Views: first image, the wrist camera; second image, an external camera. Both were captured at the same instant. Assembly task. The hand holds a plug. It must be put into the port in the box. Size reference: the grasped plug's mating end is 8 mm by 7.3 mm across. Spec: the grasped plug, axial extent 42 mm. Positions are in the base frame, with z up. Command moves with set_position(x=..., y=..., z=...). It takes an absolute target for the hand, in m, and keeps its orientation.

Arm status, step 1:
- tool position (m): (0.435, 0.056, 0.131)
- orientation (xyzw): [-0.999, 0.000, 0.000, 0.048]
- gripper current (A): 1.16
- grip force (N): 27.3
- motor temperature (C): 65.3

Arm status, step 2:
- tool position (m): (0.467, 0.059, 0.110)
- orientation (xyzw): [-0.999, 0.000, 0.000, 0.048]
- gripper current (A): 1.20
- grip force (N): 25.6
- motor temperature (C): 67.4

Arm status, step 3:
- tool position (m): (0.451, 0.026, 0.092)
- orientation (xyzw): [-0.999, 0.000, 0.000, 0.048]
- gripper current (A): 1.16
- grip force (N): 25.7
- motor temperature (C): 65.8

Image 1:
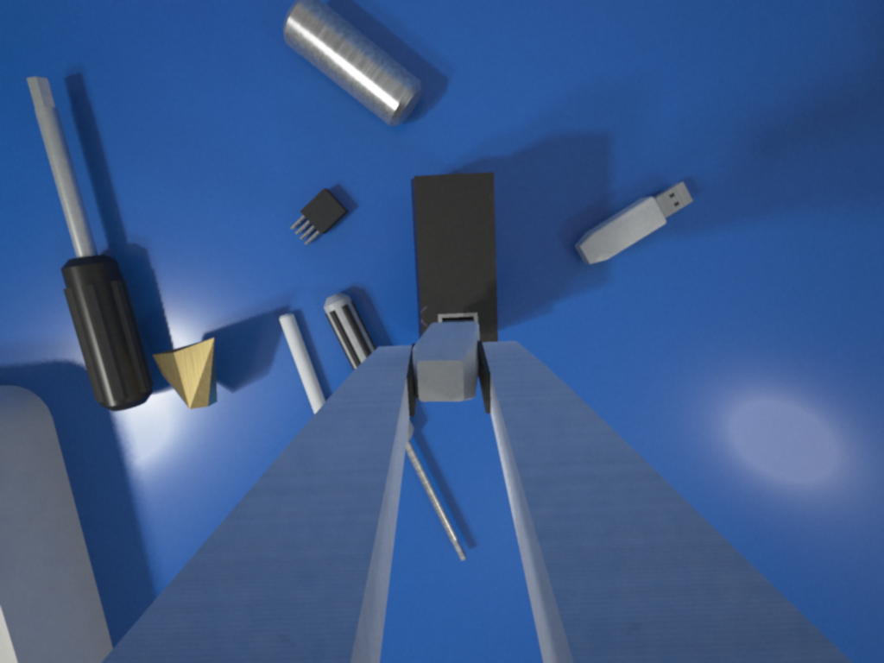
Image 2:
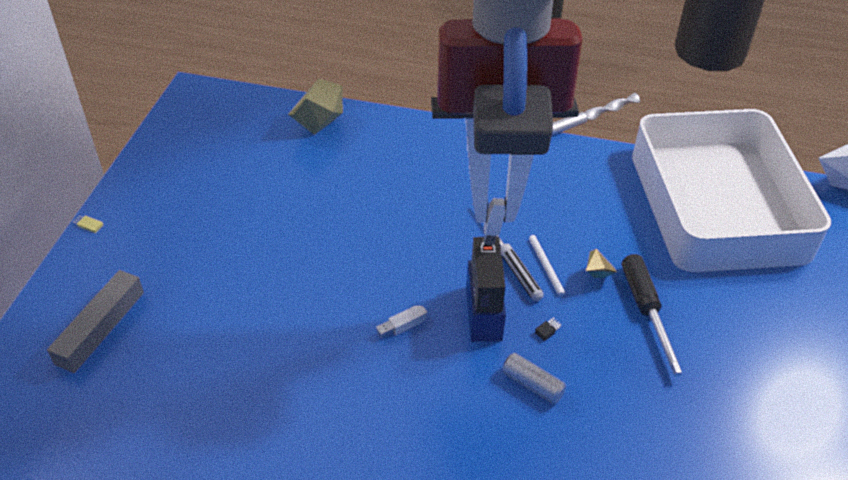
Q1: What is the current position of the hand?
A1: (0.451, 0.026, 0.092)

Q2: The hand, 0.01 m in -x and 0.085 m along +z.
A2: set_position(x=0.441, y=0.026, z=0.177)

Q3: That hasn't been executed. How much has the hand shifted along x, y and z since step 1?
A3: (0.016, -0.030, -0.039)
